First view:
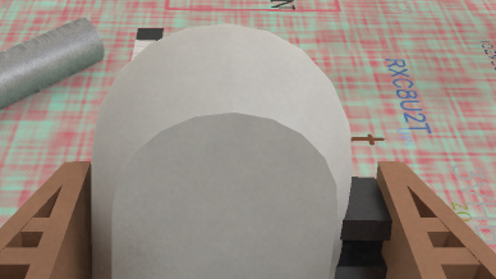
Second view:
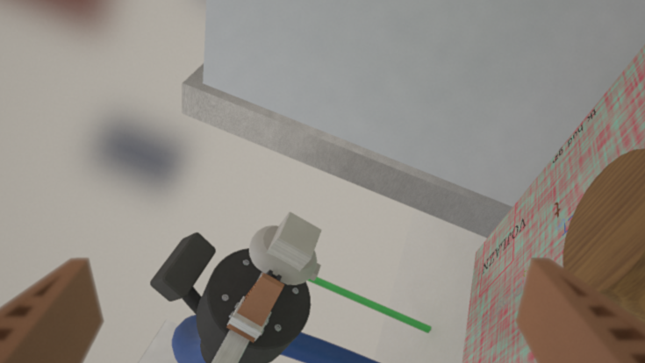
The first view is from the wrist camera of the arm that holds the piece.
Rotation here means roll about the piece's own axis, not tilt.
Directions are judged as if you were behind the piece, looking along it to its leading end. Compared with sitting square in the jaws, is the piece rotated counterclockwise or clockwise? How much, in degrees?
clockwise, 4 degrees

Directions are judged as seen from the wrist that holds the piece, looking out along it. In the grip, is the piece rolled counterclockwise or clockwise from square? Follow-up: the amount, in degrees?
clockwise, 4 degrees

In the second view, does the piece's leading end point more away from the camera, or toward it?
toward

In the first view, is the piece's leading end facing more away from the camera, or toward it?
away
